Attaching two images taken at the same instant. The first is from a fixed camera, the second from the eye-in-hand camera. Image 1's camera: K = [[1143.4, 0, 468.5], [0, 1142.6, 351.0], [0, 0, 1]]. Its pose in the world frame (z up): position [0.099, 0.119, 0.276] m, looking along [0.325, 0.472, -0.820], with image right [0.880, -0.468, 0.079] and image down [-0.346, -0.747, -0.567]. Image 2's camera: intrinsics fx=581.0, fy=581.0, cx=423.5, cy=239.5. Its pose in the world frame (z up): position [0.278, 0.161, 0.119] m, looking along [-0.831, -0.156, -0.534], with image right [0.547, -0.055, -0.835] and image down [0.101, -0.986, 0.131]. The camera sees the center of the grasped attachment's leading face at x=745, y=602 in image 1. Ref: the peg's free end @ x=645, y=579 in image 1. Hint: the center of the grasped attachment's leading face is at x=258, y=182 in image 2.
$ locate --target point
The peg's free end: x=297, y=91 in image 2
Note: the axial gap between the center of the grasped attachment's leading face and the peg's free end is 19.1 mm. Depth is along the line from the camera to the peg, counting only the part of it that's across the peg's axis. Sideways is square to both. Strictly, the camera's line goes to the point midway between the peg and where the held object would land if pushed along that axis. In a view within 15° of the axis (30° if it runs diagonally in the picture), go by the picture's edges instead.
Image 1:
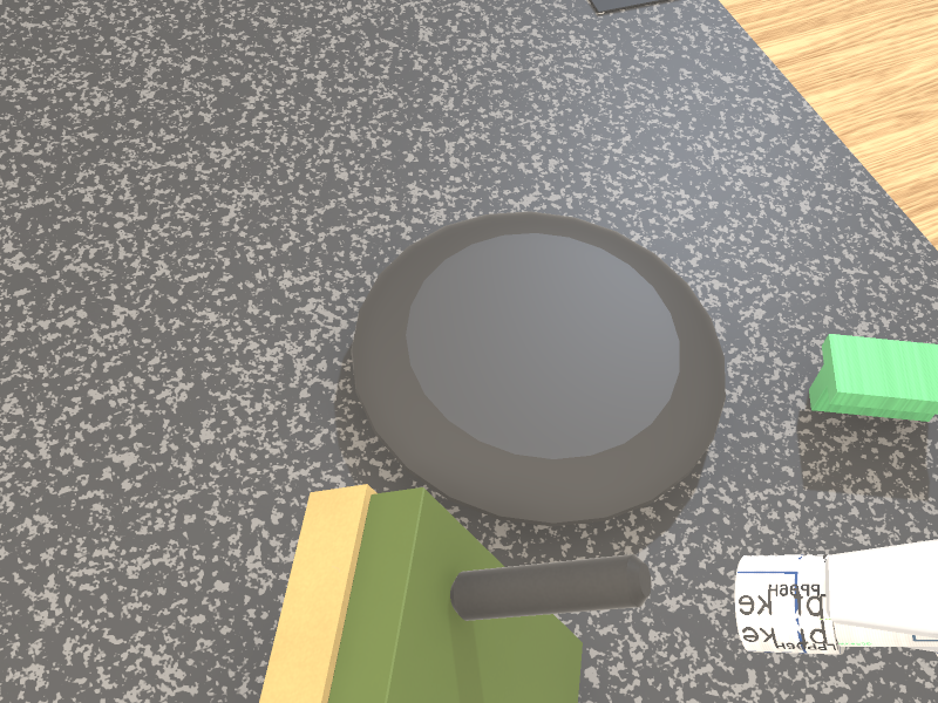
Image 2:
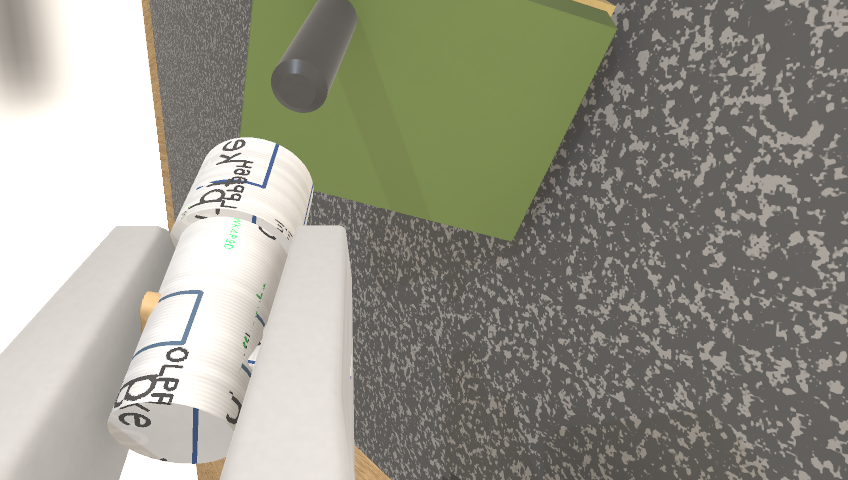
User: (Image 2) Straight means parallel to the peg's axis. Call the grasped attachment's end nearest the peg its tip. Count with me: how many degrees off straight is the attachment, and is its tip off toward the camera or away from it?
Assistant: 3 degrees, toward the camera.

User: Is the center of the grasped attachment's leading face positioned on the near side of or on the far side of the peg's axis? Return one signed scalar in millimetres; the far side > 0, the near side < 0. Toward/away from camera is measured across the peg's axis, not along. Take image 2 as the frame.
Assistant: 6.4

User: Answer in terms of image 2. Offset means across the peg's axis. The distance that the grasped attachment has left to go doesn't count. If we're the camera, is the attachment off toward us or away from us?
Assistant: away from us

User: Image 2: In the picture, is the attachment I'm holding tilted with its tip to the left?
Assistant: Yes

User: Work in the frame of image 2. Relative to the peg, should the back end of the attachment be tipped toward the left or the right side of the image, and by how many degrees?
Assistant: Toward the left side, 5 degrees
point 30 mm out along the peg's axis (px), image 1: x=808, y=565
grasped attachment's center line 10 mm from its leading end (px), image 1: x=804, y=603
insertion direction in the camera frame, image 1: [-0.88, 0.17, 0.45]
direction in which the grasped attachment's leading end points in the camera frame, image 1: [-0.89, 0.08, 0.44]
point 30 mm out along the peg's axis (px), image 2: x=246, y=190
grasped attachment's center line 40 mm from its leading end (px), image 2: x=175, y=428
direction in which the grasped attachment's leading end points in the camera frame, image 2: [0.00, -0.69, 0.73]
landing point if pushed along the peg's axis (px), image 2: x=288, y=122
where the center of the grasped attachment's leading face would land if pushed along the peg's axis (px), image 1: x=642, y=610

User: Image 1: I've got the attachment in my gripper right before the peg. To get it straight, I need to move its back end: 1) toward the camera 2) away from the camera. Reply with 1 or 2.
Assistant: 1

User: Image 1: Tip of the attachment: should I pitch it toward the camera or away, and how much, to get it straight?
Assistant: Away, 2°
